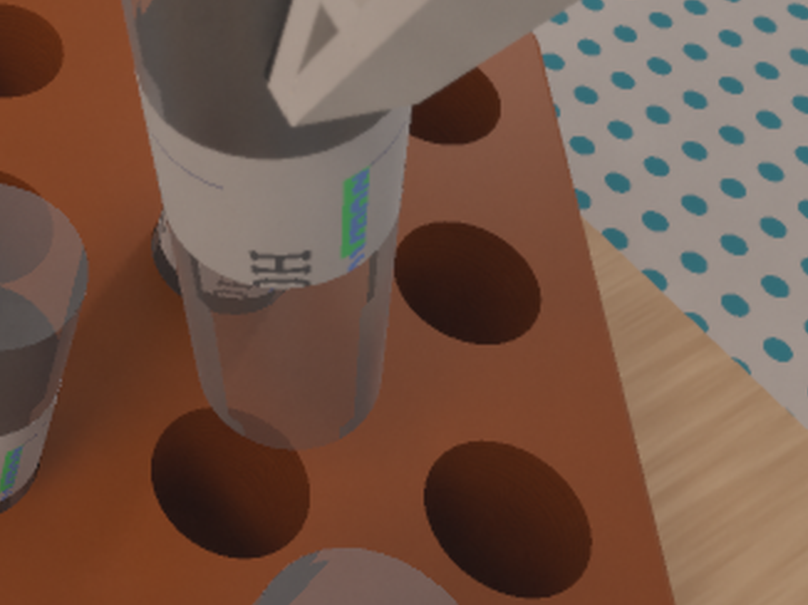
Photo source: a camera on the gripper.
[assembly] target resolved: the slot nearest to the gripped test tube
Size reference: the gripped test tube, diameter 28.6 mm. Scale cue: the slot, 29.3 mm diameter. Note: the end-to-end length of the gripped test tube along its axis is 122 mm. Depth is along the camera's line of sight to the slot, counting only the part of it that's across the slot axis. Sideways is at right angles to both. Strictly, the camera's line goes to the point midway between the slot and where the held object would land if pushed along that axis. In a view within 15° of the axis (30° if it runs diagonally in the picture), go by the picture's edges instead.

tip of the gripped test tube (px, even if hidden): (287, 366)
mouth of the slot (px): (230, 480)
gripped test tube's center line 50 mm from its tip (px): (280, 225)
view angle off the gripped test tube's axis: 22°
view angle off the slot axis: 26°
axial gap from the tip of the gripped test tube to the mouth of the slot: 38 mm
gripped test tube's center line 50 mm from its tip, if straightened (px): (387, 197)
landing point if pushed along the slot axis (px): (234, 456)
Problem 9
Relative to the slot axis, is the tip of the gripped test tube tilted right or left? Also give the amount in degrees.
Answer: right, 11°
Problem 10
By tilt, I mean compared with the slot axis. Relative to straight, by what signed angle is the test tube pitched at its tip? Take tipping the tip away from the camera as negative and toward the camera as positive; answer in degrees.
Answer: -13°
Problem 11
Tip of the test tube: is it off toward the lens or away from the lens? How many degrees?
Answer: Away from the lens, 13°
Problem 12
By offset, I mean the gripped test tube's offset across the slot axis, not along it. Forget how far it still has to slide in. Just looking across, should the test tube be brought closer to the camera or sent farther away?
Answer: closer
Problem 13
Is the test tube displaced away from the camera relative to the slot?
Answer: Yes
